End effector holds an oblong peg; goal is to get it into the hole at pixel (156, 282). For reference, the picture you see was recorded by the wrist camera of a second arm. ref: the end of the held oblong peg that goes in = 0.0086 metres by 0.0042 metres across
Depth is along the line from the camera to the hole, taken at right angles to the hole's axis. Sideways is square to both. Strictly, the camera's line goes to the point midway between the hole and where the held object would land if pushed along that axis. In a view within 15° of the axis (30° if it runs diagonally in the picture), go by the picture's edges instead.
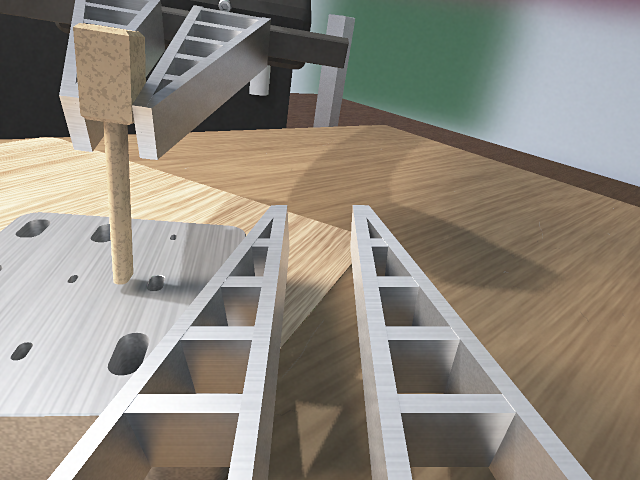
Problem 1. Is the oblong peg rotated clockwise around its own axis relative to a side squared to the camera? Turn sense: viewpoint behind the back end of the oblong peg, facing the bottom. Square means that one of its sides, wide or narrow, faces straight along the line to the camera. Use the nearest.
yes
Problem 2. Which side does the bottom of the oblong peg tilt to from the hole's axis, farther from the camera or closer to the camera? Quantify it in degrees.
closer, 2°
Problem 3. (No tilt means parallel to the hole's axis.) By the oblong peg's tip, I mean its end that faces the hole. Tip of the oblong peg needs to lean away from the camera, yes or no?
Yes
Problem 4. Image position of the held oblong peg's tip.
[123, 277]
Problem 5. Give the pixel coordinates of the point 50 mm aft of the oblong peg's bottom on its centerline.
[115, 109]
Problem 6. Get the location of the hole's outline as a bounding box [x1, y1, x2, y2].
[146, 275, 165, 290]
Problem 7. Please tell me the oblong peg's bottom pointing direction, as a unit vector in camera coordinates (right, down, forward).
[-0.15, 0.90, 0.41]
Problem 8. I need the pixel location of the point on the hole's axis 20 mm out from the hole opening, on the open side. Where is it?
[154, 226]
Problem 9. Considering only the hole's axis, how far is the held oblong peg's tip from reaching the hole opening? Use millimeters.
3.0 mm
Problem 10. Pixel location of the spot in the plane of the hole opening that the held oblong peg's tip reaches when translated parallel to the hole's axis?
[124, 285]
